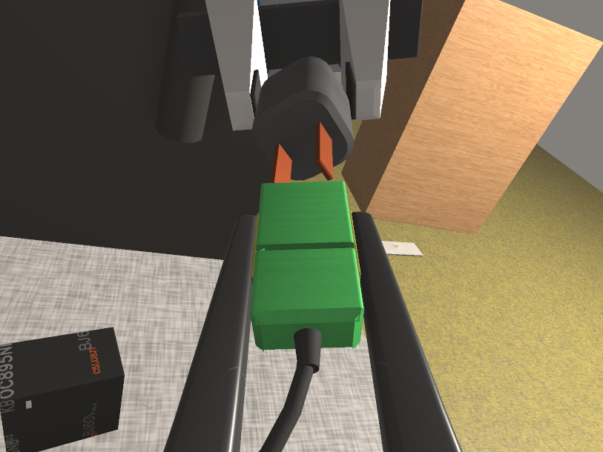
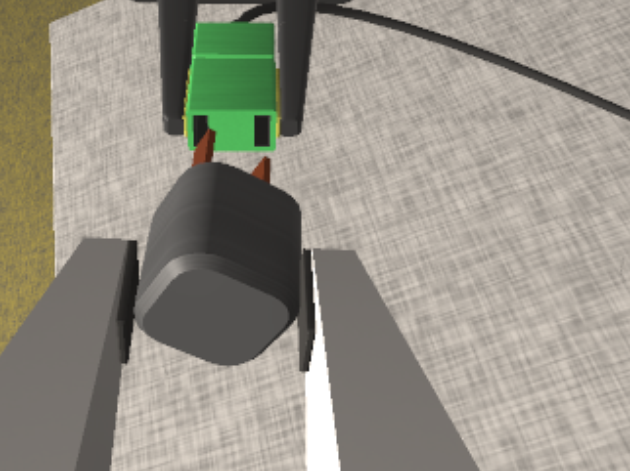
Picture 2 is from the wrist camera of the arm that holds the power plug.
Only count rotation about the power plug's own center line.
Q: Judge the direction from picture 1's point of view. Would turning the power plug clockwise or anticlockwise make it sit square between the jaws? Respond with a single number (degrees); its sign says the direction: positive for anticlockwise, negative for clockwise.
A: -27.2
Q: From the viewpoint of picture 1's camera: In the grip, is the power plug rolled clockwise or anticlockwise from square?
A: anticlockwise
